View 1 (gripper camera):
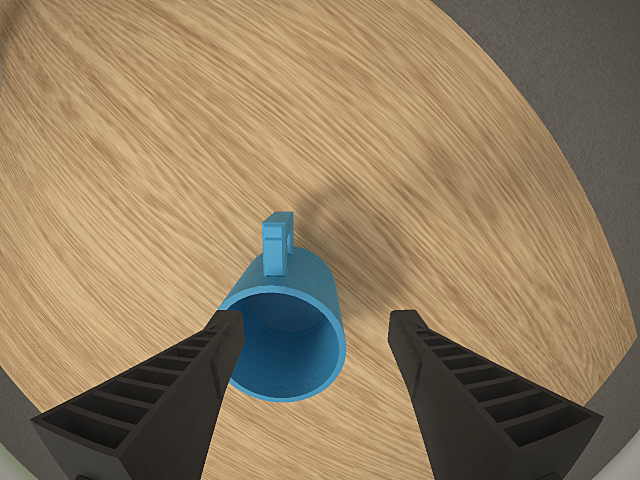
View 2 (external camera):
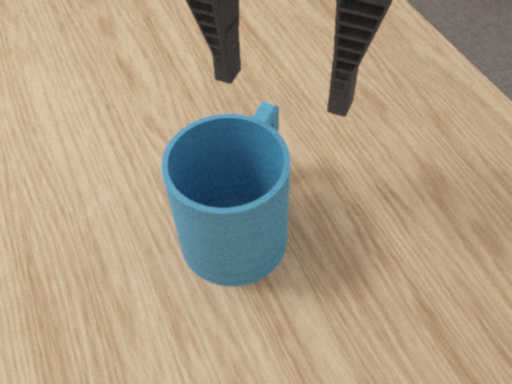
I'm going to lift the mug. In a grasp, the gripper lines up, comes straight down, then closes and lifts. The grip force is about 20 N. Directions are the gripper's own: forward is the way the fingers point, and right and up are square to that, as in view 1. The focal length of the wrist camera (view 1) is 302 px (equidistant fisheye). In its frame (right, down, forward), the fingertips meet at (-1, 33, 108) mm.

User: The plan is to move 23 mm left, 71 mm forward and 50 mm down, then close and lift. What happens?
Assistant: A finger hits the mug on the way in.

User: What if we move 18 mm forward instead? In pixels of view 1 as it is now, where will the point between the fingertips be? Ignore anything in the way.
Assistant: (316, 309)

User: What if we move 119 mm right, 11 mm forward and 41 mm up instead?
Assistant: (564, 219)
